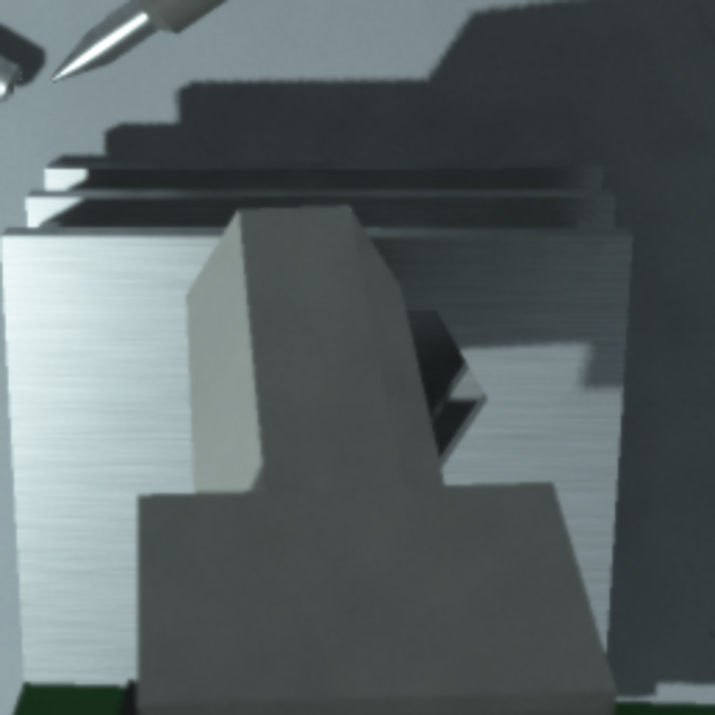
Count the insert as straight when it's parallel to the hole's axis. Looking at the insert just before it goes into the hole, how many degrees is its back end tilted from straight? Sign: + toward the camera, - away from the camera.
-12°
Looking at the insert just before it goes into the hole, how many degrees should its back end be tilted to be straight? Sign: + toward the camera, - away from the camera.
+12°
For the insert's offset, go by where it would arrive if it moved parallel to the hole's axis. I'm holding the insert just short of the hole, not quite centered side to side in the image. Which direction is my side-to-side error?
Leftward.
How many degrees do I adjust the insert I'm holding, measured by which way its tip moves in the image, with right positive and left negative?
7°
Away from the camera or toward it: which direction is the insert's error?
Toward the camera.
